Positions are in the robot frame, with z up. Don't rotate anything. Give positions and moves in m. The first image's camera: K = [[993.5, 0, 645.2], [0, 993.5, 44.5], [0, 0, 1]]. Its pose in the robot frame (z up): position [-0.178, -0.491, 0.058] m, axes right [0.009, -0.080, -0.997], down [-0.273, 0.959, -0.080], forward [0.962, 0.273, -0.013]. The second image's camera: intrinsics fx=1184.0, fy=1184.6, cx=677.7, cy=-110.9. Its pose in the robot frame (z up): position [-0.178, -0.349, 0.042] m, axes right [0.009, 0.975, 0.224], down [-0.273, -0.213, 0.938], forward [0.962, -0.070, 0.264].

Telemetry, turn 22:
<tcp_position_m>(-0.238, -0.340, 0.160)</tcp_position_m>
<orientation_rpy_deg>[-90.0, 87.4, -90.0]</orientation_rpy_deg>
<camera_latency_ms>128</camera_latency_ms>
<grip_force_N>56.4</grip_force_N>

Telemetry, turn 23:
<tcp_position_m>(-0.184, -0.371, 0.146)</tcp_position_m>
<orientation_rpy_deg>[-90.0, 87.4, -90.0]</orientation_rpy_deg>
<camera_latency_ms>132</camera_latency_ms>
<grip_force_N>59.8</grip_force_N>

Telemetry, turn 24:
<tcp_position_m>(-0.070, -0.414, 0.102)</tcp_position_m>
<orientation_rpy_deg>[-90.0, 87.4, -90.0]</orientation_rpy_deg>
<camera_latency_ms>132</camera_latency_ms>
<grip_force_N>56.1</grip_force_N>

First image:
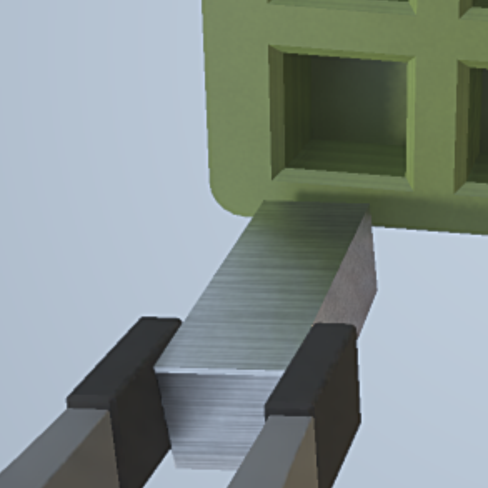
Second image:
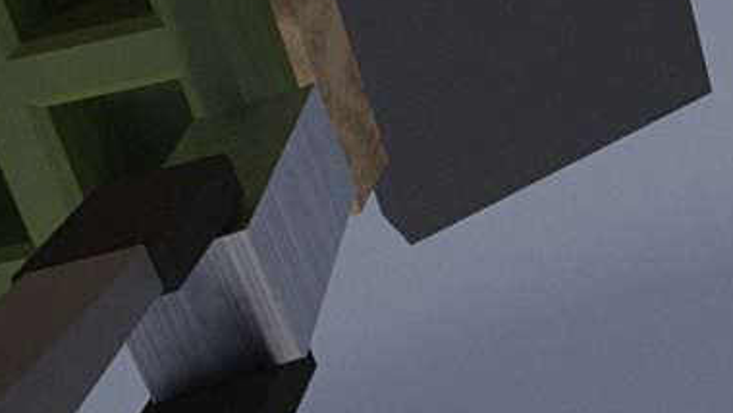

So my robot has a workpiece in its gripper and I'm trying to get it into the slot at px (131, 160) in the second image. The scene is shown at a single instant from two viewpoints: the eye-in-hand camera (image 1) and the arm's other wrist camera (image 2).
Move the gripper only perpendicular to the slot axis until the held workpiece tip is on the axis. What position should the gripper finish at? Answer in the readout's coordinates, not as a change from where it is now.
(-0.070, -0.434, 0.099)
